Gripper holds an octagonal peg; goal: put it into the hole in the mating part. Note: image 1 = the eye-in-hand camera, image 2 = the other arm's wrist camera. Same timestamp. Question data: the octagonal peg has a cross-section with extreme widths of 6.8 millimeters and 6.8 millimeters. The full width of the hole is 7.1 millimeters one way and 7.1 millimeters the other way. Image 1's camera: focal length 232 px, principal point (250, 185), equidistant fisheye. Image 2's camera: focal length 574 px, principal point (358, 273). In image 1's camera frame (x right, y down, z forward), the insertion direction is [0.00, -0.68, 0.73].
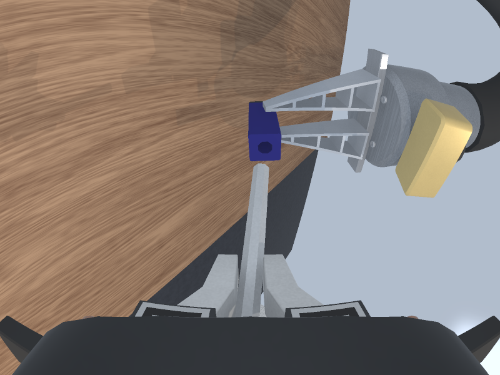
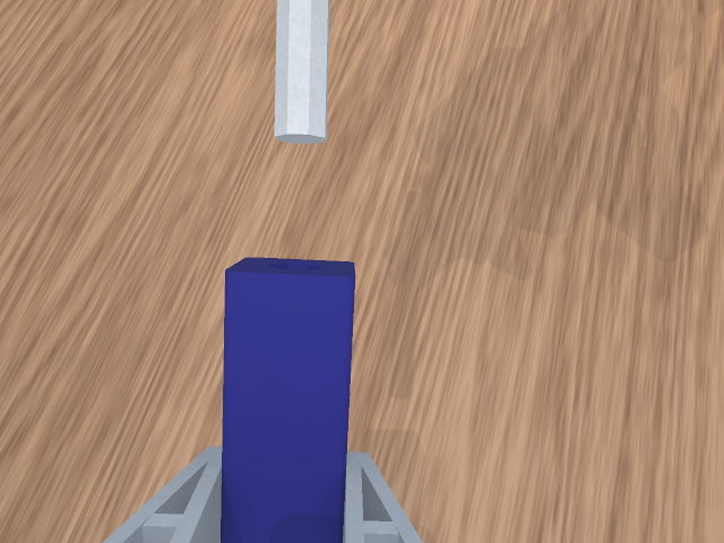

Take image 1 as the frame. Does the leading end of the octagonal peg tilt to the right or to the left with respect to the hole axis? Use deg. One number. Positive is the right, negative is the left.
5
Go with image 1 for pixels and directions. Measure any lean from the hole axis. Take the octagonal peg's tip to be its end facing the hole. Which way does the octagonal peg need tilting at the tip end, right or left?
Left
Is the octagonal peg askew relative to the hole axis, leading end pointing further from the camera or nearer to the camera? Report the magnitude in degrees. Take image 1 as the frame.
1° nearer
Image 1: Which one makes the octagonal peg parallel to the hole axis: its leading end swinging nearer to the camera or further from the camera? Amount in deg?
1° further
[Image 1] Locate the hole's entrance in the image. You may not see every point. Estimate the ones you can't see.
(265, 147)
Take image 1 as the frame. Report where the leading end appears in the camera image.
(261, 169)
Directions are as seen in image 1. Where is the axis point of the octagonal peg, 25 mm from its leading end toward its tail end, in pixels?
(257, 213)
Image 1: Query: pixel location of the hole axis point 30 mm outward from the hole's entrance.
(268, 189)
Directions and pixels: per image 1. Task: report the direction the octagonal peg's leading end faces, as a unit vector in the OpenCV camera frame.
[0.09, -0.69, 0.71]
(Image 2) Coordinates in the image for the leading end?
(300, 139)
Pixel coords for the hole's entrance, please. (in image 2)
(295, 265)
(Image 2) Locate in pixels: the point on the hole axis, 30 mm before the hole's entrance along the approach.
(303, 35)
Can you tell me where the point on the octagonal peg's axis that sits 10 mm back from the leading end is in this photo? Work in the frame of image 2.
(302, 64)
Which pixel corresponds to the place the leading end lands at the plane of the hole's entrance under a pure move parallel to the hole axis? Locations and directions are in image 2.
(296, 263)
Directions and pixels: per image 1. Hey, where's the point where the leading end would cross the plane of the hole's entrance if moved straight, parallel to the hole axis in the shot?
(260, 148)
